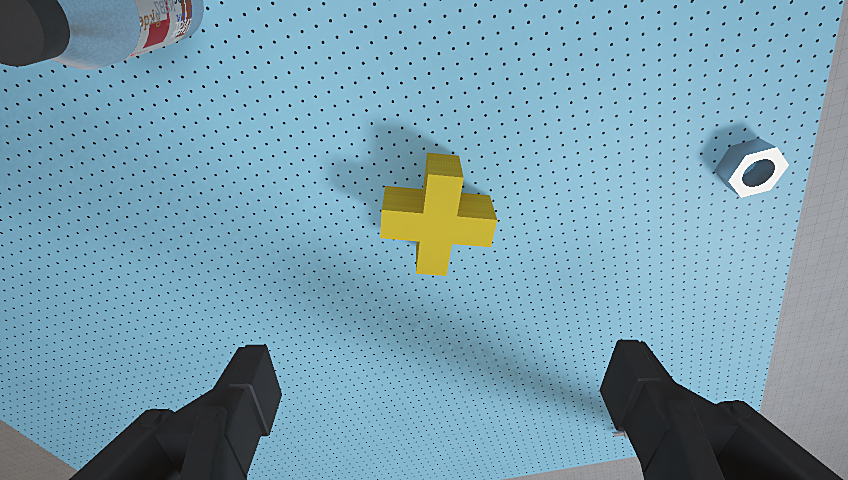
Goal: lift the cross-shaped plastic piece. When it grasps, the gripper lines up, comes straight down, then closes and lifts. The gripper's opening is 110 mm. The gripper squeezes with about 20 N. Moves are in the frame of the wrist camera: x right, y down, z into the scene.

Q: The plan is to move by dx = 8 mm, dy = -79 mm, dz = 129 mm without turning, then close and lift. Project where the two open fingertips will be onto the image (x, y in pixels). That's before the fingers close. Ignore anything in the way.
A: [359, 184] and [531, 182]

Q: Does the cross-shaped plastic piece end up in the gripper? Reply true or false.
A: true
